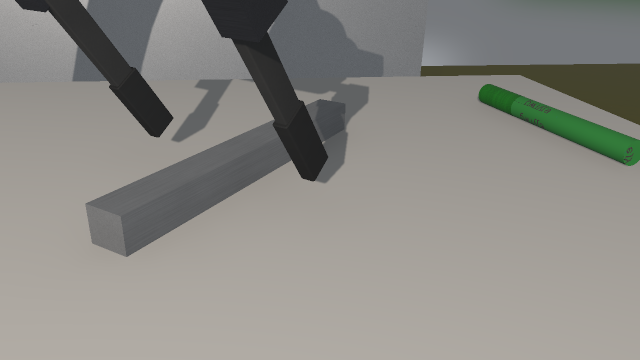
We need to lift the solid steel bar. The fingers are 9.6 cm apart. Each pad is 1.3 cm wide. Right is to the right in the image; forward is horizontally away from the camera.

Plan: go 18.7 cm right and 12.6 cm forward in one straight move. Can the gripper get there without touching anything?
No
